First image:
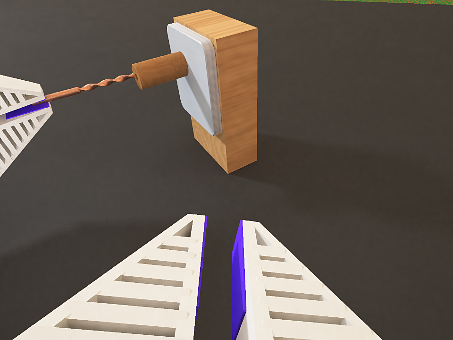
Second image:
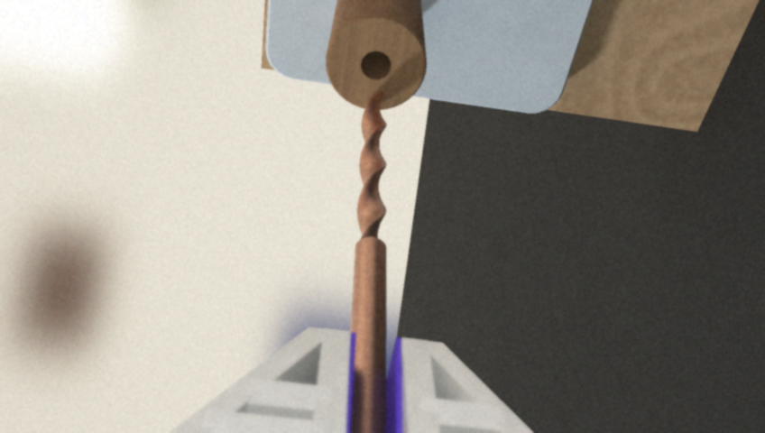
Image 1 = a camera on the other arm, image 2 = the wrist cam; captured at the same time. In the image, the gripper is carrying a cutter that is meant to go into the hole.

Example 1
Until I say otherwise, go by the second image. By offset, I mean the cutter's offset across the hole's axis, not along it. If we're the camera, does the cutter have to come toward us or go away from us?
toward us
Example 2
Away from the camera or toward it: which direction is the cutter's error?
Away from the camera.
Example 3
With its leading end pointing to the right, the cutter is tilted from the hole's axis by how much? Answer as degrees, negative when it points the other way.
-1
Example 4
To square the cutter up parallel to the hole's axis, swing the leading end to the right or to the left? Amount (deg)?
Right, 1°
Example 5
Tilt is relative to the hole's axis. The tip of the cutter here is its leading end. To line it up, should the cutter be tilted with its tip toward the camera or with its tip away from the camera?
Tilt it 6° with its tip away from the camera.
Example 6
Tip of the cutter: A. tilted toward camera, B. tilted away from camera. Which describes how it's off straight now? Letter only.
A
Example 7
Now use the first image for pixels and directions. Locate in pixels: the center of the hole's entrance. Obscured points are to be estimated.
(136, 77)
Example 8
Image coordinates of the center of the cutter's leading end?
(133, 75)
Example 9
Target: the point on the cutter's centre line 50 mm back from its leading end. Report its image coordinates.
(61, 94)
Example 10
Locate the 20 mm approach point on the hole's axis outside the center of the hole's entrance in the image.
(108, 85)
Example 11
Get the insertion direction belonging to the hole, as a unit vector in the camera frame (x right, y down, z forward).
[0.85, -0.39, 0.34]
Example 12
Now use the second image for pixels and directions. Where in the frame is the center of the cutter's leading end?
(374, 99)
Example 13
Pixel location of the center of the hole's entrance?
(376, 65)
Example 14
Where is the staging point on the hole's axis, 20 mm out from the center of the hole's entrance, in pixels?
(373, 119)
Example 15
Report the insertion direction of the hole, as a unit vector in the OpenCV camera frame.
[0.01, -0.58, 0.81]
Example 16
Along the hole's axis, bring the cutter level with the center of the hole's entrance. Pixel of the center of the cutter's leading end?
(374, 98)
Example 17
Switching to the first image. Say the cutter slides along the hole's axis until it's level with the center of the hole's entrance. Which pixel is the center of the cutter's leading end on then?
(134, 75)
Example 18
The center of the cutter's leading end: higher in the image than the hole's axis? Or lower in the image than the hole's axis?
Higher
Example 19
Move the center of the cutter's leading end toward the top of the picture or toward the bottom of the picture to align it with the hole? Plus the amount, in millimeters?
Down, 1.7 mm
